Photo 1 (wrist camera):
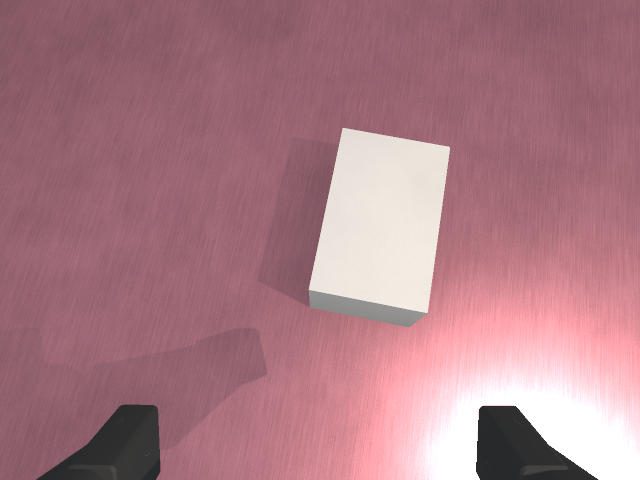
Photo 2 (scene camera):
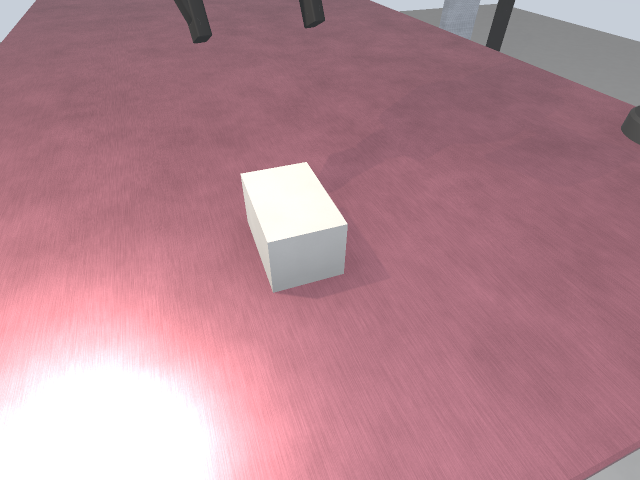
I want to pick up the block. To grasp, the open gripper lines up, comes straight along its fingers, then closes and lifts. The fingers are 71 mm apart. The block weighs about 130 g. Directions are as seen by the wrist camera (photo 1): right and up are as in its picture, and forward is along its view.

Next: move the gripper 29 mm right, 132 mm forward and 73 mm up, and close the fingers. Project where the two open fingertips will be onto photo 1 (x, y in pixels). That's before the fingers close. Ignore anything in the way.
(306, 181) and (451, 182)

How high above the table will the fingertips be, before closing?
10 mm

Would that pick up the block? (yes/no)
yes

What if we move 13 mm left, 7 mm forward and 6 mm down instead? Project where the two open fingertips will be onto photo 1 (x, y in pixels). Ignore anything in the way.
(112, 452) and (411, 453)

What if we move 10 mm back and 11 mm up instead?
(143, 405) and (492, 405)
